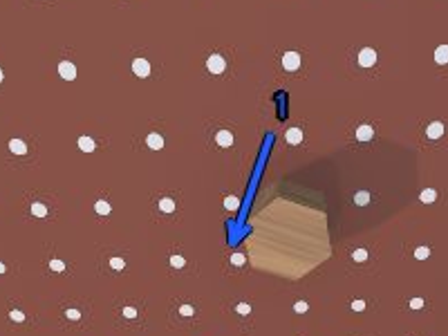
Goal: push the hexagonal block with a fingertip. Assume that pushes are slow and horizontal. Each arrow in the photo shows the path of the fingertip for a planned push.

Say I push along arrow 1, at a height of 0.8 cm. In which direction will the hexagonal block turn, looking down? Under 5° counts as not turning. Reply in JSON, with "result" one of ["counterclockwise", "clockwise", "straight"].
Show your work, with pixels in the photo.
The push goes from [270, 136] to [233, 242].
In the photo, it goes mostly down.
The center of mass is at [287, 230].
The push's line passes left of the center of mass.
Pushing down, left of the center of mass, turns it counterclockwise.
Answer: {"result": "counterclockwise"}
